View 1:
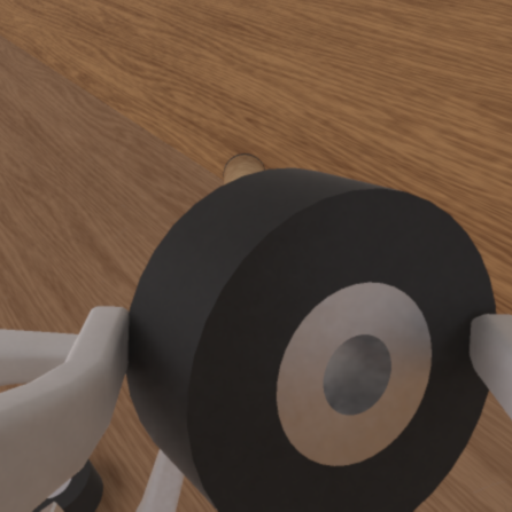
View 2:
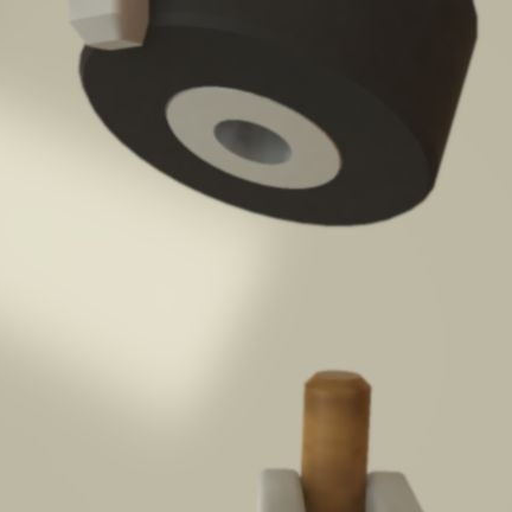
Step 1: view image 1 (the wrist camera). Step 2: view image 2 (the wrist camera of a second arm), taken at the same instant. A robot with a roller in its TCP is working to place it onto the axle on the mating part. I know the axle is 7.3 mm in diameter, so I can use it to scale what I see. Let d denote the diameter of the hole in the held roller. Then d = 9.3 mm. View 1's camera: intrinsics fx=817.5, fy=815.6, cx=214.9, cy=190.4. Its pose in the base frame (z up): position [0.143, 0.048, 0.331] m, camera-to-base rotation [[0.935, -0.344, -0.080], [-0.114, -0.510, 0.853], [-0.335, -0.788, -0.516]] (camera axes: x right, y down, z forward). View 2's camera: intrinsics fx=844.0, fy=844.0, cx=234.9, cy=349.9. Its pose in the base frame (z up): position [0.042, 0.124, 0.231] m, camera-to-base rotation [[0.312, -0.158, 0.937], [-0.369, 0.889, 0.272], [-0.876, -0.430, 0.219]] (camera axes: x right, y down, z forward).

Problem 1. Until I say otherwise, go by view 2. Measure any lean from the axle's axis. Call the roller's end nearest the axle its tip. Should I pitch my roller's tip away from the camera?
Yes.

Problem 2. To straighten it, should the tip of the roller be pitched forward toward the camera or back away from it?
The tip should be pitched back away from the camera.

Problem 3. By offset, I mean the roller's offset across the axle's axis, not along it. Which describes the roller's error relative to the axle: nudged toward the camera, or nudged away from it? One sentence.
It's nudged away from the camera.

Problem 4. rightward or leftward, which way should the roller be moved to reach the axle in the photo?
rightward

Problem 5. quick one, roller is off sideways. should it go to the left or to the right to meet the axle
to the right

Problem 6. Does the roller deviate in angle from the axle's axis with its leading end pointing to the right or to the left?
left

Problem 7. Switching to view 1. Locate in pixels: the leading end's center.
(273, 326)

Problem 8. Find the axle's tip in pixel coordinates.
(263, 347)

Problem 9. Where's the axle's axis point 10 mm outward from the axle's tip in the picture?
(266, 371)

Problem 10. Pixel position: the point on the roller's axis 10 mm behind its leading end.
(317, 351)

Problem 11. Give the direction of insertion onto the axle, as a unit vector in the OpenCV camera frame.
[0.02, -0.18, 0.98]

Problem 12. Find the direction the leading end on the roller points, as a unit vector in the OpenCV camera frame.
[-0.46, -0.15, 0.88]

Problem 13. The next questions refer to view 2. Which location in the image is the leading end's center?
(252, 142)

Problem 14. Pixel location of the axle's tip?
(338, 374)

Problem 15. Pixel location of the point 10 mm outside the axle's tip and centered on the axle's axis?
(342, 282)

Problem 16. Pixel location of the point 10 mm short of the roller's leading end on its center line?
(278, 67)

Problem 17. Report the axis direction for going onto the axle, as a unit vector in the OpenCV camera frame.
[-0.02, 0.98, 0.17]

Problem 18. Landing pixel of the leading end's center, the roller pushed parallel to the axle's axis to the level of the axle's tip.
(247, 359)

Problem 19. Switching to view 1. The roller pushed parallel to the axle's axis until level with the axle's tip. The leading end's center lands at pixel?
(265, 272)
